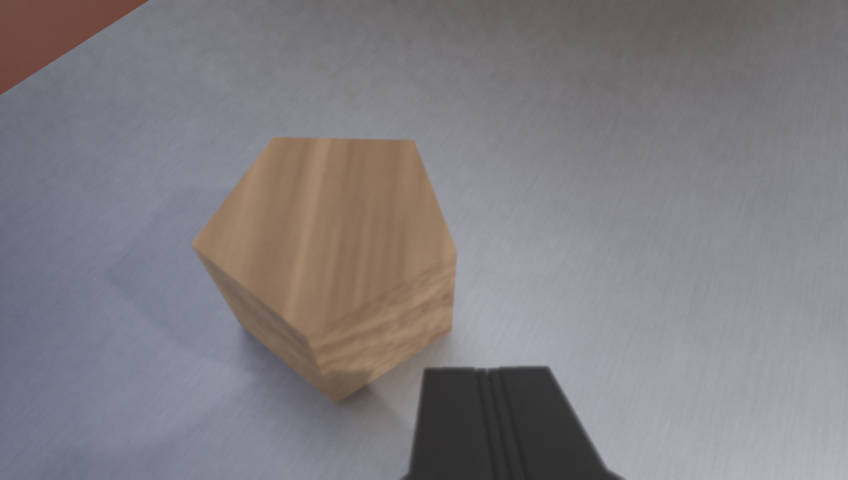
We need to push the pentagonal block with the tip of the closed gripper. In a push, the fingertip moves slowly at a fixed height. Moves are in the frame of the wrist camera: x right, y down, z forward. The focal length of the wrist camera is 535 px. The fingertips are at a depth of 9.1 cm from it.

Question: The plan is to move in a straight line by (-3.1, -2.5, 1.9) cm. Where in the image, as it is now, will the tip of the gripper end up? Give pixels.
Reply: (323, 264)

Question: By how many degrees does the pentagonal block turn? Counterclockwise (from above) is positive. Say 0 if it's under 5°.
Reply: -34

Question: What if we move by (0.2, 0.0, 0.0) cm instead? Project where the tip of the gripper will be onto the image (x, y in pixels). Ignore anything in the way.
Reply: (494, 416)
